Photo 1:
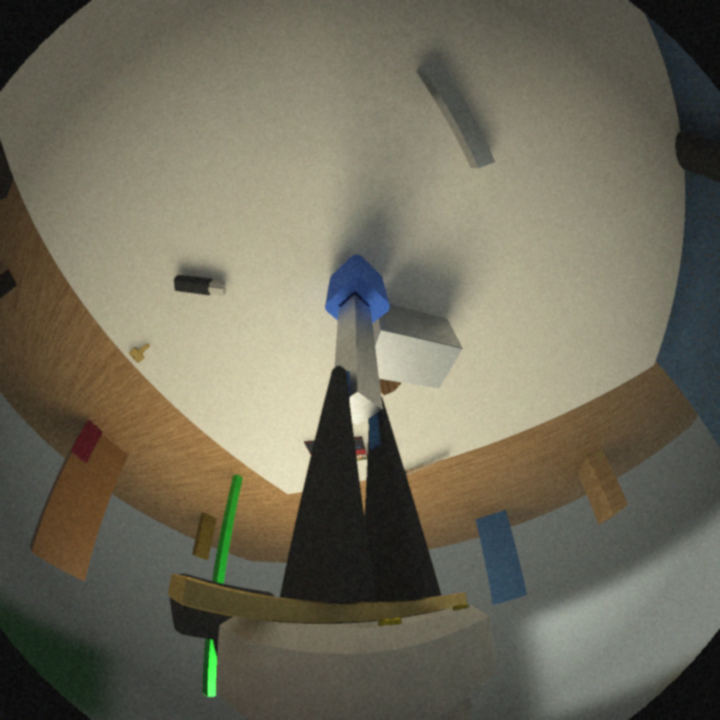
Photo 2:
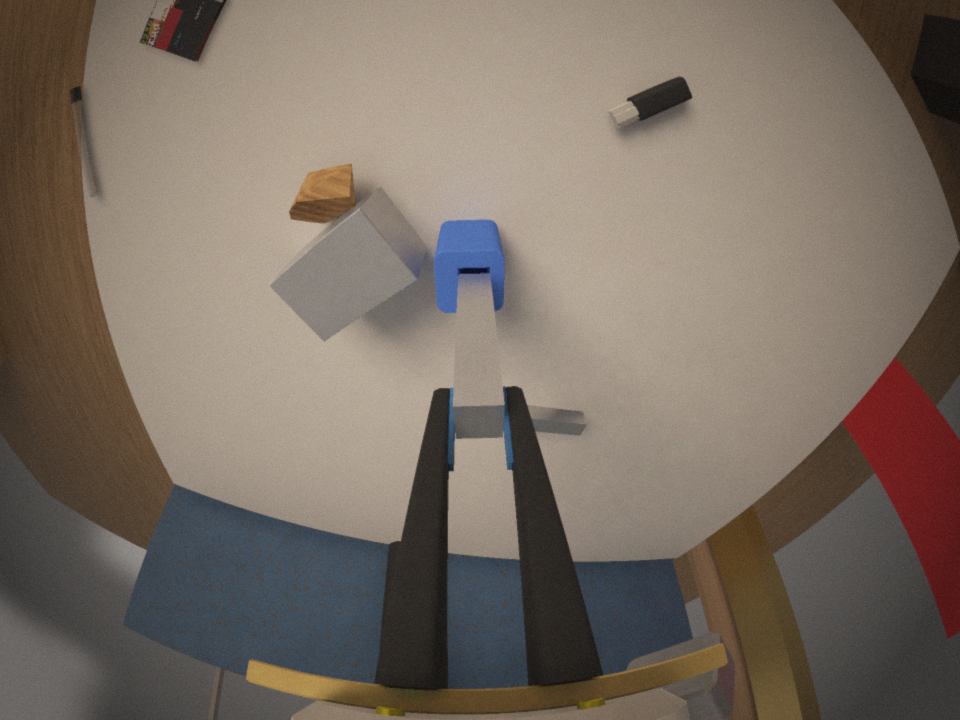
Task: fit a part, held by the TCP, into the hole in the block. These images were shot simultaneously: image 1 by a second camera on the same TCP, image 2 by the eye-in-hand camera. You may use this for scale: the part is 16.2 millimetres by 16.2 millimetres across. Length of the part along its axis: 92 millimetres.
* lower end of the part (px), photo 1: [354, 309]
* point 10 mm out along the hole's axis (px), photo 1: [354, 311]
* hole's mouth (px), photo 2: [474, 282]
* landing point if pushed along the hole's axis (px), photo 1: [354, 305]

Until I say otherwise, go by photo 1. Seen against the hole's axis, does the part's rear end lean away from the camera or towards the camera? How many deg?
0.0°

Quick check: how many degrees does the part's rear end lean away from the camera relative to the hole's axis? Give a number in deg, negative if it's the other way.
0.0
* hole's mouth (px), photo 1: [354, 305]
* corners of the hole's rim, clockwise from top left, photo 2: [458, 268], [489, 268], [489, 295], [459, 295]
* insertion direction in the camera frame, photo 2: [-0.03, -0.63, 0.77]
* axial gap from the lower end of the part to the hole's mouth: 0.6 cm
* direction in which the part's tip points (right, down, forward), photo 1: [-0.03, -0.63, 0.77]
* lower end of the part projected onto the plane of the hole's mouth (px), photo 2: [474, 282]
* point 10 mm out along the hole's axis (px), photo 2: [474, 291]
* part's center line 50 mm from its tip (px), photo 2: [476, 345]
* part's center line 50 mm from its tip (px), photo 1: [355, 352]
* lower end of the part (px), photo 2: [474, 287]
